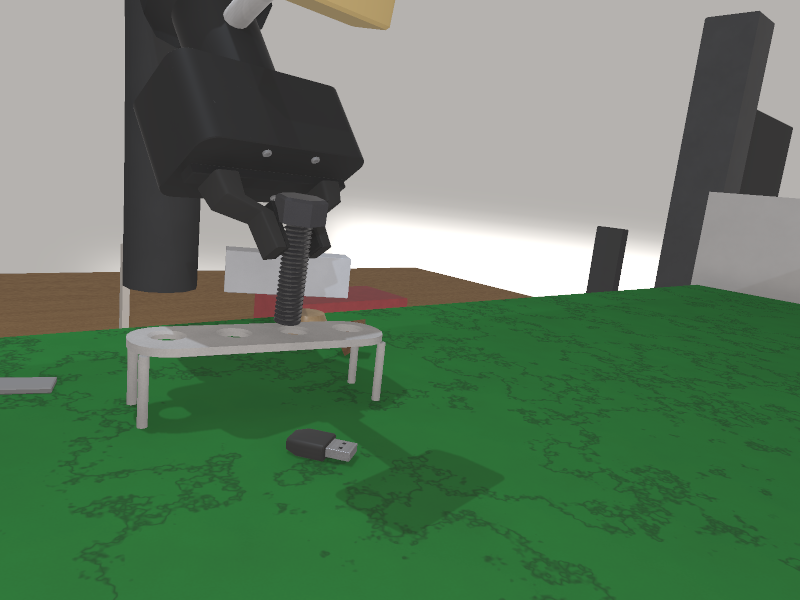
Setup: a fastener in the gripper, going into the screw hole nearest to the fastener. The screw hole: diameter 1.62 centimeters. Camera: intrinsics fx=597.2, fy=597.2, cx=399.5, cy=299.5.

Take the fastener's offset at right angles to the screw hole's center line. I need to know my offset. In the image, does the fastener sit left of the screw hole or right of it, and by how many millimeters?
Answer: Left of it, 4.4 mm

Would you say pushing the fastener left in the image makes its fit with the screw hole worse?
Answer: Yes

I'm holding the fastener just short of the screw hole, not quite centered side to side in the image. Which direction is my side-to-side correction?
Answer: Rightward.

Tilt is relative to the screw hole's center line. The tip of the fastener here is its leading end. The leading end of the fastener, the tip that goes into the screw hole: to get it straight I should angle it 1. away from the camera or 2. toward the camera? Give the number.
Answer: 2

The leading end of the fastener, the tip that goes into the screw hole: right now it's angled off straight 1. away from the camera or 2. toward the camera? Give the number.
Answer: 1

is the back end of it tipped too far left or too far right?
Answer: right
